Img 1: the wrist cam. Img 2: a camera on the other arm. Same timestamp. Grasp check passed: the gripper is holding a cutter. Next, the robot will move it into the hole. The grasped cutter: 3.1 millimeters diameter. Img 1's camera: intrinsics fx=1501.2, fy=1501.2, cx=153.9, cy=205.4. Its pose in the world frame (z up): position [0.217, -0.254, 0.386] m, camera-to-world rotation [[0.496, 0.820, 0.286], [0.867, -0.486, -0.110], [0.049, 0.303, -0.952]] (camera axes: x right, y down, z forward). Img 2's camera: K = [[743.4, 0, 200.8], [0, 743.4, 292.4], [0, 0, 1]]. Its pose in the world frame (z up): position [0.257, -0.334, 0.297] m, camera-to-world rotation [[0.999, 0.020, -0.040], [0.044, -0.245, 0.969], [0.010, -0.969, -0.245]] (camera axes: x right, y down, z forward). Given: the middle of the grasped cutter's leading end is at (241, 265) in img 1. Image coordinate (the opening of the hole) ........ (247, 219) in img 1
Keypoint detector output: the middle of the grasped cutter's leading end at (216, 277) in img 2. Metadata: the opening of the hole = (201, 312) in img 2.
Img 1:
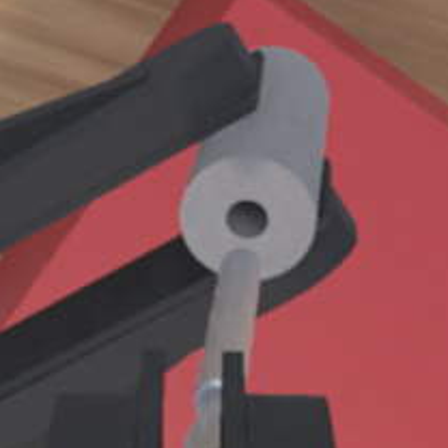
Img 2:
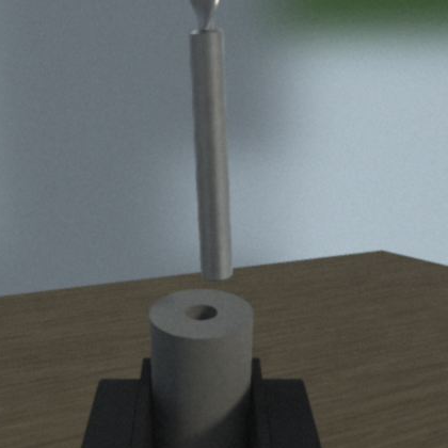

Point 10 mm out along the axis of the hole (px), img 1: (235, 277)
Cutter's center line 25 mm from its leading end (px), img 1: (215, 420)
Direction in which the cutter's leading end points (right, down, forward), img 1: [0.12, -0.33, 0.94]
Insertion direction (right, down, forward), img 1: [0.14, -0.40, 0.90]
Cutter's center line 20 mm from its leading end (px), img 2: (207, 63)
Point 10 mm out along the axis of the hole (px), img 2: (201, 219)
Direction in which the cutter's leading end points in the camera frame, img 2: [0.05, 0.92, 0.39]
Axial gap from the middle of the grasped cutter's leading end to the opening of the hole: 4 mm
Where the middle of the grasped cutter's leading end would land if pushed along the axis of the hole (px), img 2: (216, 317)
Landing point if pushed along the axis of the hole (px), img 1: (246, 240)
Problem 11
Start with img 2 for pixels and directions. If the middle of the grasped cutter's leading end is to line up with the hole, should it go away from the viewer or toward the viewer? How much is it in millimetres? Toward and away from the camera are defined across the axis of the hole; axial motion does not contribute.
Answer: Away, 1 mm
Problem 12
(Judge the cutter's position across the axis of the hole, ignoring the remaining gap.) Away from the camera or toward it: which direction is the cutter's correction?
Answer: Away from the camera.
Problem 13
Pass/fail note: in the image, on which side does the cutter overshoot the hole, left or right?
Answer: Right
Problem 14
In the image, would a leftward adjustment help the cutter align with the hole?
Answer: Yes
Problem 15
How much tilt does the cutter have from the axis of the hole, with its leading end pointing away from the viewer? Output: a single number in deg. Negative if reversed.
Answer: -4
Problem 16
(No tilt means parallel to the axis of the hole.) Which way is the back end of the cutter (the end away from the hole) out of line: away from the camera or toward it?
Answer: Away from the camera
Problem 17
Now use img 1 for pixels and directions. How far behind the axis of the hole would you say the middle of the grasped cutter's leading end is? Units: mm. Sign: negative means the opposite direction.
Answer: 2
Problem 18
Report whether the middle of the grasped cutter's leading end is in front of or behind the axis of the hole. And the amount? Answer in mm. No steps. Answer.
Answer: Behind, 2 mm
